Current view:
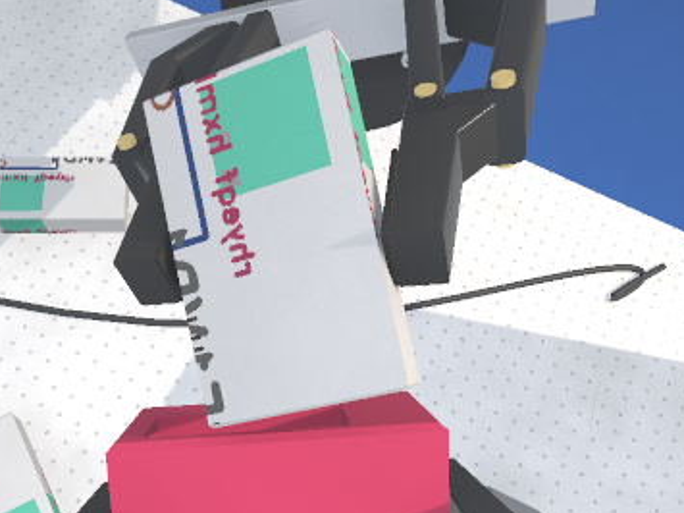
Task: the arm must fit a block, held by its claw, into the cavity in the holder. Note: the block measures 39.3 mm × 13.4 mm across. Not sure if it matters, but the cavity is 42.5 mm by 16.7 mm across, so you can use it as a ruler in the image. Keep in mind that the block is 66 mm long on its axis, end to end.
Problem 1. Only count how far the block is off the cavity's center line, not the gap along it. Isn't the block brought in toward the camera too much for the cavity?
Yes
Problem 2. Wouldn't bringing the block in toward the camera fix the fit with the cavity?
No
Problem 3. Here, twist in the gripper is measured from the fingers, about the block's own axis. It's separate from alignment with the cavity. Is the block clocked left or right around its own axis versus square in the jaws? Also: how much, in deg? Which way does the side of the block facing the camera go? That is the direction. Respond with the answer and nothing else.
left, 1°
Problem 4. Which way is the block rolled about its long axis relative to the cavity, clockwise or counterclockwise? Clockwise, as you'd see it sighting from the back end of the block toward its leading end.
clockwise
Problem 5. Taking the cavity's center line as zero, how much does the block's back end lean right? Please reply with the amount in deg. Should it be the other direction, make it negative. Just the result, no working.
-8
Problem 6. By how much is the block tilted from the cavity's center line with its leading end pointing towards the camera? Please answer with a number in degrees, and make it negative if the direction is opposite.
12
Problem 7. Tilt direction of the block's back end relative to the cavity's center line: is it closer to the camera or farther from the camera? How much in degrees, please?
farther, 12°
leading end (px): (315, 406)
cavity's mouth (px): (248, 420)
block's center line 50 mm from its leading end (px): (262, 155)
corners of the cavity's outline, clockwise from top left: (156, 417), (341, 405), (350, 424), (142, 438)
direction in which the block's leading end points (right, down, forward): [0.21, 0.98, -0.04]
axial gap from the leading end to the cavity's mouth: 6.1 mm
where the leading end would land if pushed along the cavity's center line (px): (316, 437)
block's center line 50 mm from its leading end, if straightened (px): (301, 135)
